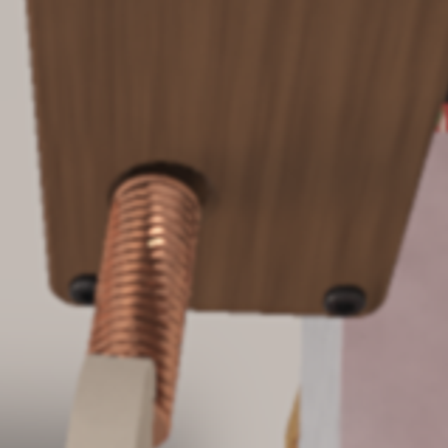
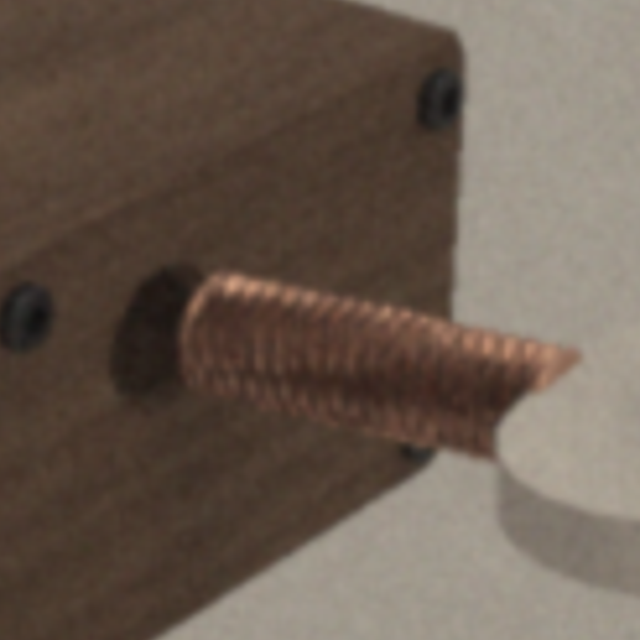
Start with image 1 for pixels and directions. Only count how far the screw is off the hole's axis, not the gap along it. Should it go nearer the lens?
No
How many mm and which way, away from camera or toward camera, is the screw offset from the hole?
2.4 mm toward the camera.
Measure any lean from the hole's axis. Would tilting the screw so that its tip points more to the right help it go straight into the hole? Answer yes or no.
no
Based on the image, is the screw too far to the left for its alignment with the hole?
Yes
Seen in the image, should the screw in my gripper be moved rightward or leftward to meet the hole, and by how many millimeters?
Rightward, 0.7 mm
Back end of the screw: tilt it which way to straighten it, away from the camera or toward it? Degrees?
Away from the camera, 6°
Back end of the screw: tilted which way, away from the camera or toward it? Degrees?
Toward the camera, 6°
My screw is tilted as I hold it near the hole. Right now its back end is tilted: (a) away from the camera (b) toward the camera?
b
